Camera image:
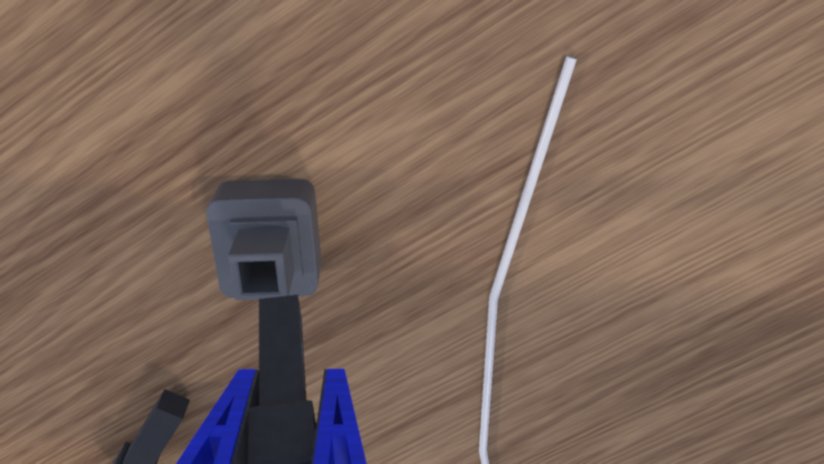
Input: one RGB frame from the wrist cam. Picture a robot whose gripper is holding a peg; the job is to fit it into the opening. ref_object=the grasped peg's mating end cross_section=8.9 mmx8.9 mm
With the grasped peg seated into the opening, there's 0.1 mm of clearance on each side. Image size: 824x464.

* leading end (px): (280, 309)
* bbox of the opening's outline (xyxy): [237, 261, 278, 294]
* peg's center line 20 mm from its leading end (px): (283, 381)
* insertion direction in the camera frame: [-0.03, -0.47, 0.88]
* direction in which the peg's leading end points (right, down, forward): [-0.16, -0.69, 0.71]
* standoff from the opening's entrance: 12.7 mm
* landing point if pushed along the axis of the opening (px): (287, 280)
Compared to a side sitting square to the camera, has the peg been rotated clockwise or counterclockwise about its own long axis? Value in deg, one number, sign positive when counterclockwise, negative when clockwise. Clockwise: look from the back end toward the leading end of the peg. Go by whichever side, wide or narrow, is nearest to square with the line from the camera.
6
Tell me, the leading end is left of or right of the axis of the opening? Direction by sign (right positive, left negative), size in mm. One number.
7.1
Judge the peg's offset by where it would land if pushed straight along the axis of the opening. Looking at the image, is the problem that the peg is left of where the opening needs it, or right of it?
It's right of it.
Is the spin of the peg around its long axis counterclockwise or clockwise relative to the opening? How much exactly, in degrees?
0°
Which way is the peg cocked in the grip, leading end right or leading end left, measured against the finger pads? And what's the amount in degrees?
left, 9°
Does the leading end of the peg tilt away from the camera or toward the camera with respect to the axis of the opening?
toward
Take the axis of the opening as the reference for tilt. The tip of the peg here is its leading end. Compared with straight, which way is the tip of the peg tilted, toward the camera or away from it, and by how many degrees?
Toward the camera, 13°
